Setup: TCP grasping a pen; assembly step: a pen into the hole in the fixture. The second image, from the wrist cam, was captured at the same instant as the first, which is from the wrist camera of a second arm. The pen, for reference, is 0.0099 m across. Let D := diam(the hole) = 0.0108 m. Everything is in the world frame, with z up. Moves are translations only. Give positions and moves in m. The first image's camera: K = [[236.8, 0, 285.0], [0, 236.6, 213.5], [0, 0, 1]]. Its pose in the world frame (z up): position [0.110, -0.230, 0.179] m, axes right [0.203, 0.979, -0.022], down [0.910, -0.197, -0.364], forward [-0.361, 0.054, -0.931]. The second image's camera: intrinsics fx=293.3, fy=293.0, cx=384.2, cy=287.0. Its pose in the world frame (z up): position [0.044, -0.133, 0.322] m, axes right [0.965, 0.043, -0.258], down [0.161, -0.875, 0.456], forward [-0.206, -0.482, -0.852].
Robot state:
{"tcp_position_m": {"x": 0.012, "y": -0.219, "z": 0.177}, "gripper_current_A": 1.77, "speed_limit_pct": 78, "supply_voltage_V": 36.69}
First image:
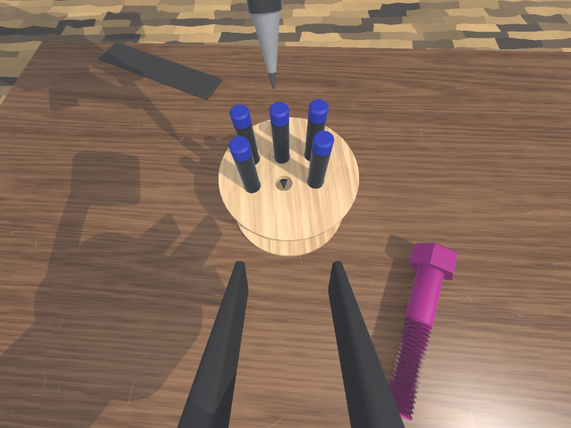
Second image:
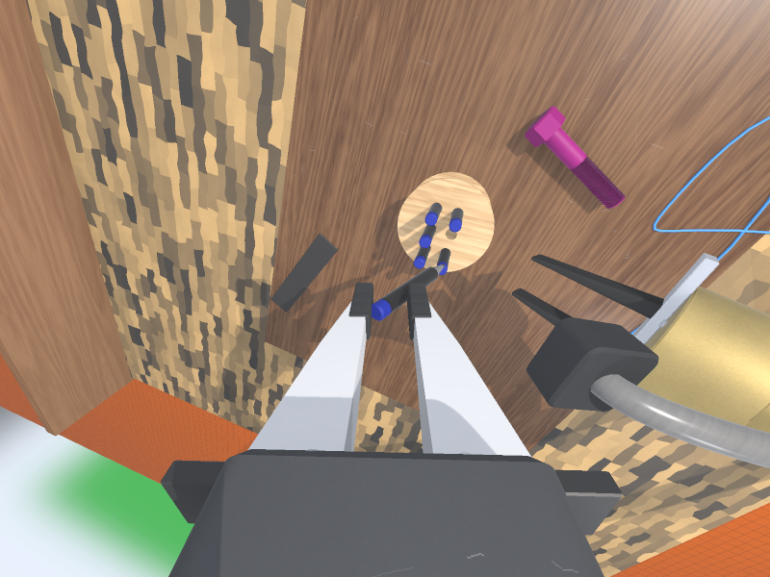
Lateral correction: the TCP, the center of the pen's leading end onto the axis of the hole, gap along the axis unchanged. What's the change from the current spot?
{"x": 0.000, "y": 0.002, "z": 0.000}
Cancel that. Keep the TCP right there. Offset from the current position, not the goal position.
{"x": 0.000, "y": 0.000, "z": 0.000}
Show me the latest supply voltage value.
36.69 V
